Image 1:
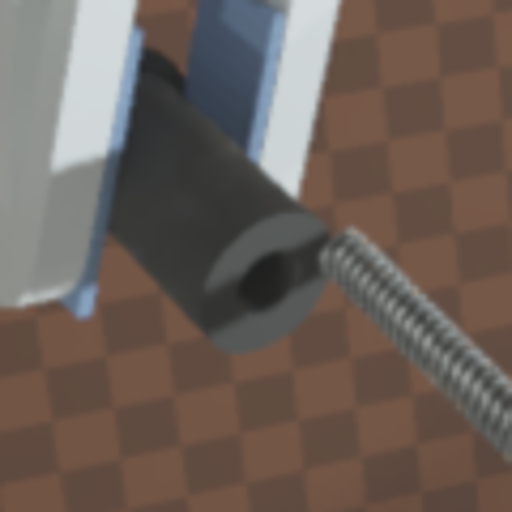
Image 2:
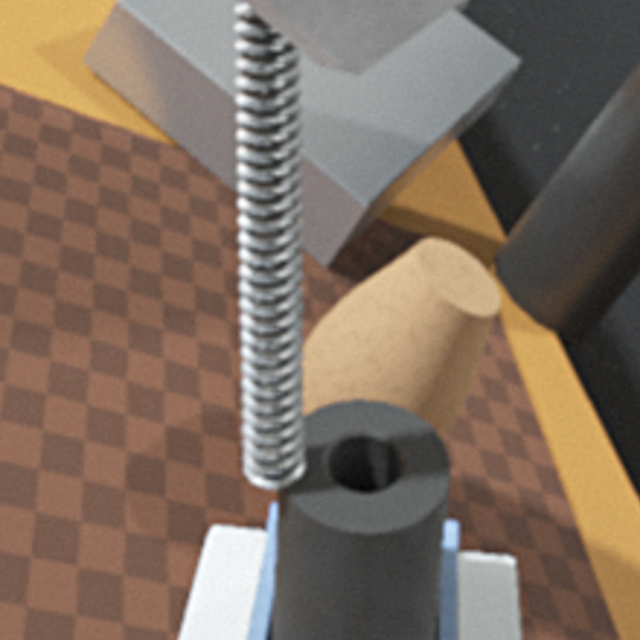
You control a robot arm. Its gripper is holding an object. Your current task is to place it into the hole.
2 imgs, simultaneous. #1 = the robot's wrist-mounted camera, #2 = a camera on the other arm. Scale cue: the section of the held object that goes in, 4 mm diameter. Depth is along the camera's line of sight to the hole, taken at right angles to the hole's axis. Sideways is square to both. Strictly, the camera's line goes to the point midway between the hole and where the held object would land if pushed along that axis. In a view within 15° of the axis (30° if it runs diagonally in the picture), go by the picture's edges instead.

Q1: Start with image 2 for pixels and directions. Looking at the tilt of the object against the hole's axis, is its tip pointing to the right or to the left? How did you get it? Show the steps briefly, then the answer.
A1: Tip at (274, 469)
20 mm back along its center line: (270, 184)
If it were straight, that would be at (283, 201)
The difference has a component of 15.4 px to the left
At about 16.61 px/mm, that's 15.4 / 16.61 = 0.9 mm
Its tail end leans asin(0.9 / 20) = 3° that way, so its tip points to the right
=> Right
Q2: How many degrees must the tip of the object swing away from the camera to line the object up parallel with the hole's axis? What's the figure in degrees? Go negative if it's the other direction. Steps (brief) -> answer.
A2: If it were straight, the object would be seen about 46° from end-on
It's seen about 51° from end-on
Its tail end leans 51 - 46 = 5° further from the camera, so its tip points nearer to the camera
=> 5
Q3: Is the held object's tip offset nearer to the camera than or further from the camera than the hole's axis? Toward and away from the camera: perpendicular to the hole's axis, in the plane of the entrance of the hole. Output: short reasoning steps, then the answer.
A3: Image 2: tip at (274, 469), hole at (364, 461)
Image 1: tip at (339, 249), hole at (268, 282)
Let g be the gap along the axis, d the offset away from image 2's camera, and s the offset to the right in image 2
s ≈ -5.9 mm
In image 2 it looks -0.9 mm out along the axis: 0.72 g + 0.69 d + 0.03 s = -0.9
In image 1 it looks -5.3 mm across the axis (down is positive): 0.67 d + 0.74 s = -5.3
Solving: g = 0.3 mm, d = -1.4 mm
=> Nearer
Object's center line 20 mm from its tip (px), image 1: (499, 410)
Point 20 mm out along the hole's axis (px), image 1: (420, 433)
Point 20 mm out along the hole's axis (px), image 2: (381, 198)
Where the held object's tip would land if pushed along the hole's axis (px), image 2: (274, 473)
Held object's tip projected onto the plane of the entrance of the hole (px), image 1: (336, 247)
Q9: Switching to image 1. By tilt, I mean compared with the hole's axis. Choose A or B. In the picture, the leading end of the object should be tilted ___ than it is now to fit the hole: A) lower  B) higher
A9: A
